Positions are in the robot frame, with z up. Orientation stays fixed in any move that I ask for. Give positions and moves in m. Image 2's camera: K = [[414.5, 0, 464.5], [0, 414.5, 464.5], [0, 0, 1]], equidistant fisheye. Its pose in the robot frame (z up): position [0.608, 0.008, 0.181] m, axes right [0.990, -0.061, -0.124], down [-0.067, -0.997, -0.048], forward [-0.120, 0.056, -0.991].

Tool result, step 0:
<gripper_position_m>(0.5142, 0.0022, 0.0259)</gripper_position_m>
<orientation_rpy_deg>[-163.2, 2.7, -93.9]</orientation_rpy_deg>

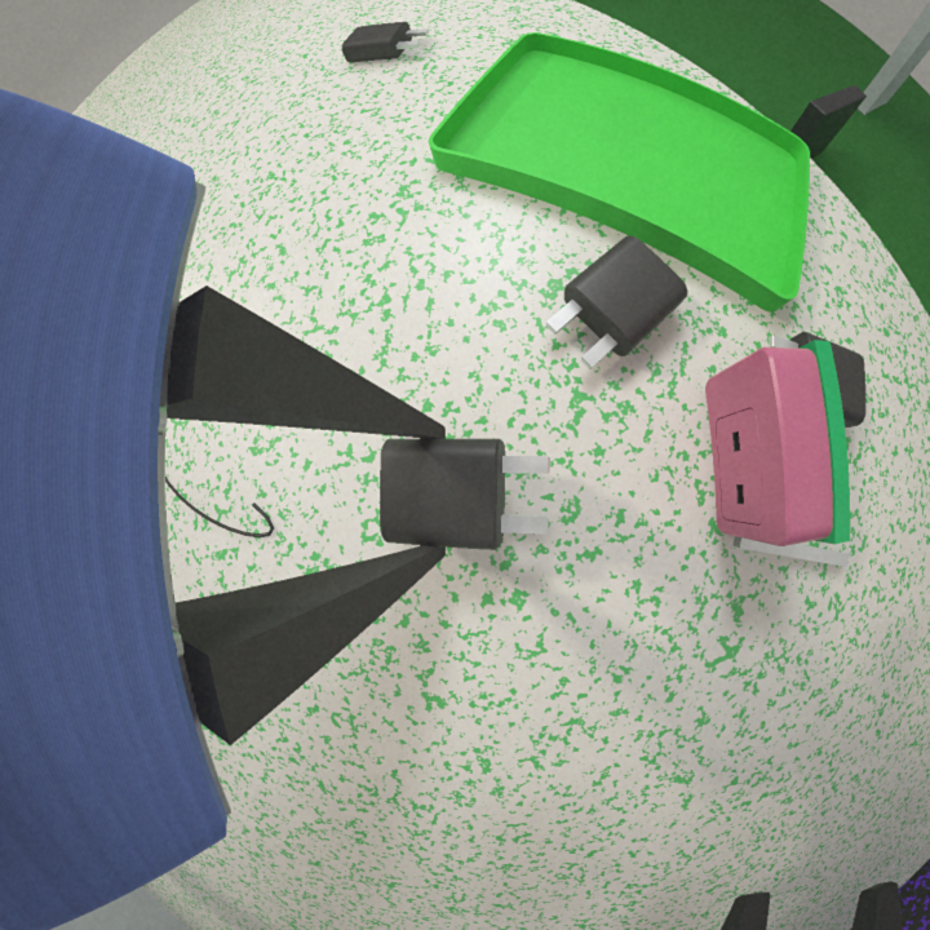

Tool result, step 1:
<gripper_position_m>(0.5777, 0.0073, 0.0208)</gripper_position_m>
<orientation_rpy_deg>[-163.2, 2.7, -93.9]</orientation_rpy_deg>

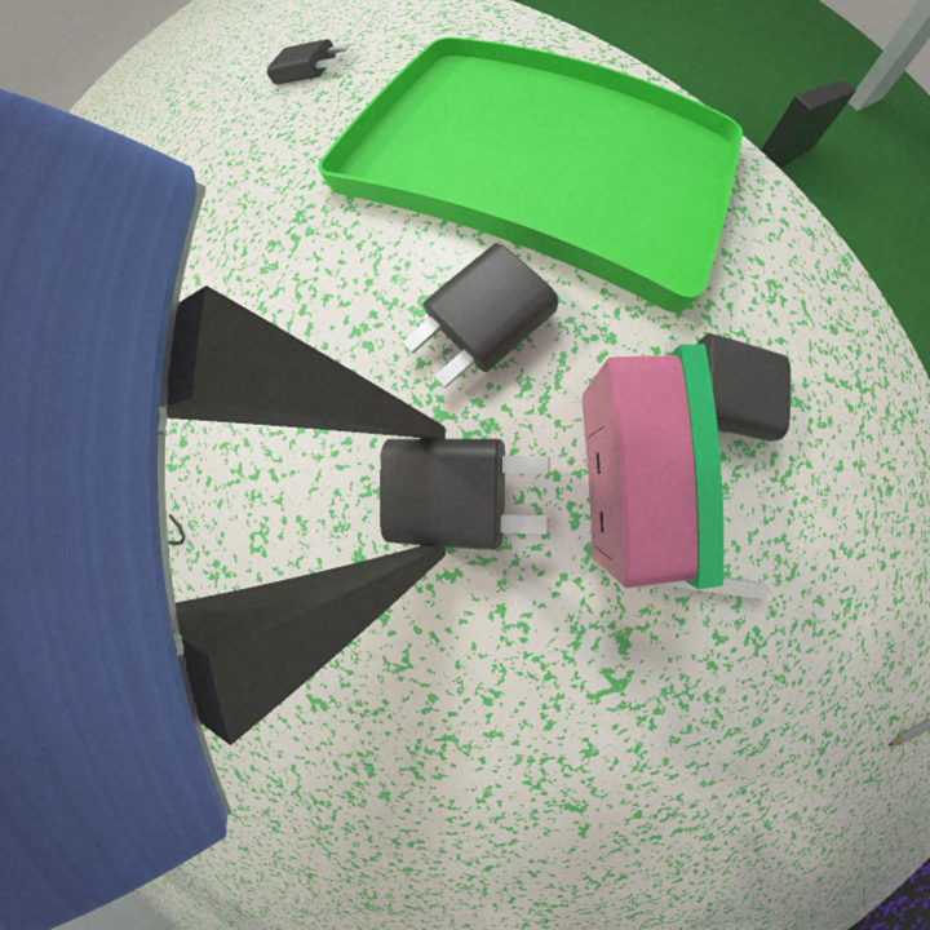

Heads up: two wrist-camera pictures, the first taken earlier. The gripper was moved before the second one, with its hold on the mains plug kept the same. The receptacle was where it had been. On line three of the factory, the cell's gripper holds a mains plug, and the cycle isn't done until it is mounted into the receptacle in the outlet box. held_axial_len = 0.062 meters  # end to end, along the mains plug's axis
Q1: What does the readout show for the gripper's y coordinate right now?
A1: 0.0073
